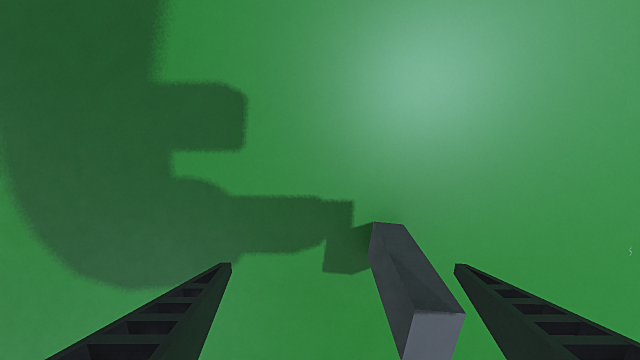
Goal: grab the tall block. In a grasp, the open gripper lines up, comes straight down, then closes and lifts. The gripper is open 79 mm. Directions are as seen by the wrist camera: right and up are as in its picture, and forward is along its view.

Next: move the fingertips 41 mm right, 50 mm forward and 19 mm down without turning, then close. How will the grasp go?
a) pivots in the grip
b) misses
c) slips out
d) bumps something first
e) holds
e

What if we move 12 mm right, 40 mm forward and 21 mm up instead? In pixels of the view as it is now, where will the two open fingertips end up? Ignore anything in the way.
(281, 199) and (437, 200)

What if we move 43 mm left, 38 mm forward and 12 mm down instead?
(169, 267) and (329, 267)

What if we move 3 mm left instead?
(223, 267) and (446, 268)

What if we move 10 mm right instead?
(259, 267) and (481, 268)

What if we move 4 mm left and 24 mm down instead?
(221, 335) and (443, 336)

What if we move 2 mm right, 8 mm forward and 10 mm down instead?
(243, 286) and (449, 287)

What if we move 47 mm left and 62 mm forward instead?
(187, 232) and (321, 233)
